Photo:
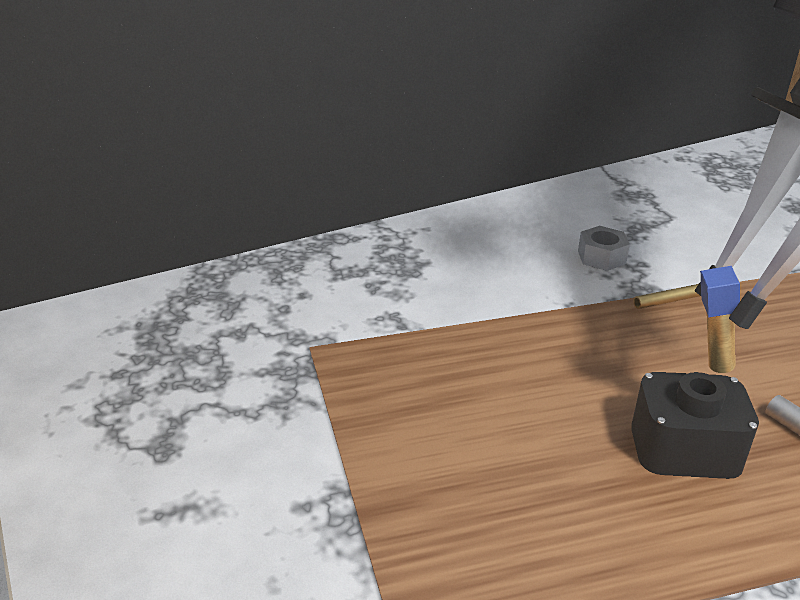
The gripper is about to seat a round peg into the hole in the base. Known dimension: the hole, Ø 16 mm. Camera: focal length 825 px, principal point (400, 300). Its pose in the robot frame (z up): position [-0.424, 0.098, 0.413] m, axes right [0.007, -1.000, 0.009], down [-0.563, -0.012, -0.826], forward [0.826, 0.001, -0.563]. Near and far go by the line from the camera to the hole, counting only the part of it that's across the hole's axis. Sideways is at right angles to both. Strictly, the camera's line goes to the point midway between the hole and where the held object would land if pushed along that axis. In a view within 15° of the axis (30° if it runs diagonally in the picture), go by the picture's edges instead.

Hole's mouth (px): (703, 386)
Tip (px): (721, 364)
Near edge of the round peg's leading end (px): (719, 373)
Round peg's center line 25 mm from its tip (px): (721, 334)
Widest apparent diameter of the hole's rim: 28 px
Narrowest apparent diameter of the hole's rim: 16 px
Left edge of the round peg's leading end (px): (708, 362)
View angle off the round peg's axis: 47°
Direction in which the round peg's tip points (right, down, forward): [0.24, 0.78, 0.58]
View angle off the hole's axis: 53°
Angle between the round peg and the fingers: 42°
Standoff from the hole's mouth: 4 mm
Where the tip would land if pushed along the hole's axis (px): (720, 370)
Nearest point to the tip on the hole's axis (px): (704, 380)

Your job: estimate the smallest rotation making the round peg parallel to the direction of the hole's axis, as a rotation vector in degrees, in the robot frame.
[15, 2, 0]

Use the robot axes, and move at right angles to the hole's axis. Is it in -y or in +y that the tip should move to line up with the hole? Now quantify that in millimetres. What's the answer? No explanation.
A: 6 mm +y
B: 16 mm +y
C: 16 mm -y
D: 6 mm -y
B

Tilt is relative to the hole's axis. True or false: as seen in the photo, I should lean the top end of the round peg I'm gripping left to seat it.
False

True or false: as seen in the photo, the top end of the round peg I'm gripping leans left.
True

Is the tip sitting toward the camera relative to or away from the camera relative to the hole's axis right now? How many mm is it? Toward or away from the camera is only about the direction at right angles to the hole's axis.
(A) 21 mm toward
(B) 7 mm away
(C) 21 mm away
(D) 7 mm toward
C

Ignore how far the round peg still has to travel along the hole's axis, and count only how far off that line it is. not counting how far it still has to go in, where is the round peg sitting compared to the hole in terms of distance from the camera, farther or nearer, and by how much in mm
farther, 21 mm

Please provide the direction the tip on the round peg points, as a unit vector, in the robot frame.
[0.04, -0.25, -0.97]

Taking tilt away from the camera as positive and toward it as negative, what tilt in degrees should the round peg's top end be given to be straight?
+9°

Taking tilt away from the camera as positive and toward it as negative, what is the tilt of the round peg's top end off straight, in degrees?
-9°

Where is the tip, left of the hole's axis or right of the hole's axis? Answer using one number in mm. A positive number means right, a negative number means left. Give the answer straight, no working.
7

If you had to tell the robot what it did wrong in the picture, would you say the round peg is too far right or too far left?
I'd say it's too far right.
